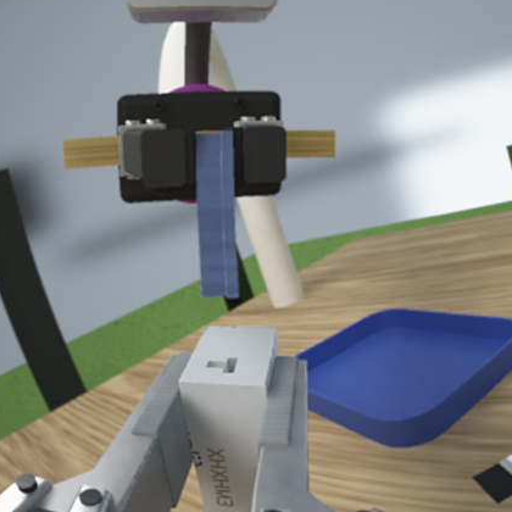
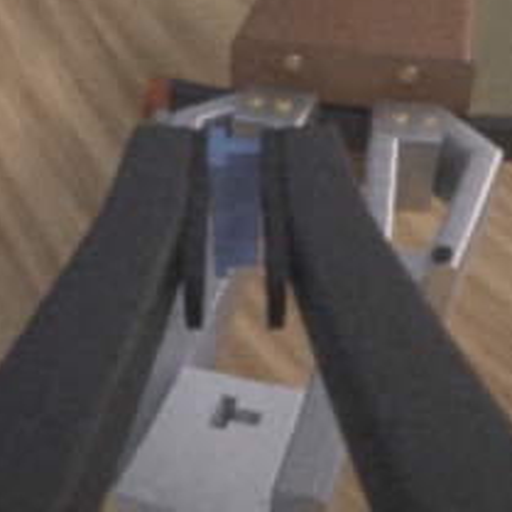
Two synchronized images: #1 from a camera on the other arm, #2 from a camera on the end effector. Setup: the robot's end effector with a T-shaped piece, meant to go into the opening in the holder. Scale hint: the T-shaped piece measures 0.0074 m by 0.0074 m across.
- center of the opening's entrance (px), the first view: (221, 364)
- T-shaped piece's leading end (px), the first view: (219, 295)
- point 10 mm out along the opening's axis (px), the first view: (217, 331)
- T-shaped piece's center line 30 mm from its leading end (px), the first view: (213, 150)
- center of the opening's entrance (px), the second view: (237, 414)
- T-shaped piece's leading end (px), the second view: (237, 261)
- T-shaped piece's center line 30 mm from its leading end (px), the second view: (235, 159)
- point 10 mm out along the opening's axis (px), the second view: (238, 388)
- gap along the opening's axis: 27 mm
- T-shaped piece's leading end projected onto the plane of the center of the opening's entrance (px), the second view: (236, 346)
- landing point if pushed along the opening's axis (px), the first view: (230, 401)
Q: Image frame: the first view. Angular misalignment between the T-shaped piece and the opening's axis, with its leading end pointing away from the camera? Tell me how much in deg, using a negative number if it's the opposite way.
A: -11
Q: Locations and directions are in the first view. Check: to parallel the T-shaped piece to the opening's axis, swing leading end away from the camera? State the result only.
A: yes
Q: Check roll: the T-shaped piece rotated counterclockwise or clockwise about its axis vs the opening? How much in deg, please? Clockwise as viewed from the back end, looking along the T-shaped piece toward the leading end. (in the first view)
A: counterclockwise, 17°
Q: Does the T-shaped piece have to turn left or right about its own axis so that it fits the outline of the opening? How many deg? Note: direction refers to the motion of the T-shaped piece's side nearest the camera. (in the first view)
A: left, 17°
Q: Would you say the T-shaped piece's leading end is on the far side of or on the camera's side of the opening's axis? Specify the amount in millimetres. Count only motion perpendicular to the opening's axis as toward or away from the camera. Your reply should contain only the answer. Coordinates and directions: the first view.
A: camera's side, 17 mm
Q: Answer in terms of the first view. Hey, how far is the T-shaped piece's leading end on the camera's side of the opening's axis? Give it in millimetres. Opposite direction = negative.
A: 17
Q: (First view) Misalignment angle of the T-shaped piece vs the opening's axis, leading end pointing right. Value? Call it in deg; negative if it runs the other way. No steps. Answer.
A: -1
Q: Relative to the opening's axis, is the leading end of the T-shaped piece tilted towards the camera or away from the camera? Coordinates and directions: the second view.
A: away
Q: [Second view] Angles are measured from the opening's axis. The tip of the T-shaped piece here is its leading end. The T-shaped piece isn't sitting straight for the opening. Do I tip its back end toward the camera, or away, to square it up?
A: Away
